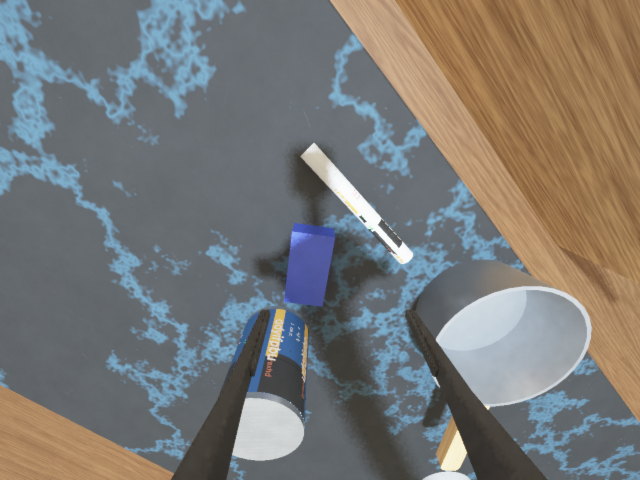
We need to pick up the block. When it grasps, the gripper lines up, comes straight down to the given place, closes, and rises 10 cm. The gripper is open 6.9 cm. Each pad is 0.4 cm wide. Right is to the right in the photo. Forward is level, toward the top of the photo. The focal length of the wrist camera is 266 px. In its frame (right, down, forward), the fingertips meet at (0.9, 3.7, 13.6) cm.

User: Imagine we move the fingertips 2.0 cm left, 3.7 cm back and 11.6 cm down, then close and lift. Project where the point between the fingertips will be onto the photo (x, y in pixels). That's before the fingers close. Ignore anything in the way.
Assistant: (308, 268)

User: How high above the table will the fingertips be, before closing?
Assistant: 1.7 cm

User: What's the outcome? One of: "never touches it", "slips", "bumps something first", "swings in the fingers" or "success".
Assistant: success

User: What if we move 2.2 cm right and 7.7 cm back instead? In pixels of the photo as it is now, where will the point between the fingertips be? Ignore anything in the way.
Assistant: (369, 413)

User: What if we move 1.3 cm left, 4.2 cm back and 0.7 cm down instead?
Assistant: (313, 362)

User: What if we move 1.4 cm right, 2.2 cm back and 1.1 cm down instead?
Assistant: (360, 331)

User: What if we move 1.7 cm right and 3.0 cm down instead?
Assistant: (362, 281)

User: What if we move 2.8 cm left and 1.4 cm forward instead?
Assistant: (282, 288)

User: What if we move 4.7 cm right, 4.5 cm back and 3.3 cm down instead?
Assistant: (401, 335)

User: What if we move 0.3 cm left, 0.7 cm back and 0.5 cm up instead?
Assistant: (331, 330)

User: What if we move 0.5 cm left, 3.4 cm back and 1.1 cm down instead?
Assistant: (327, 346)
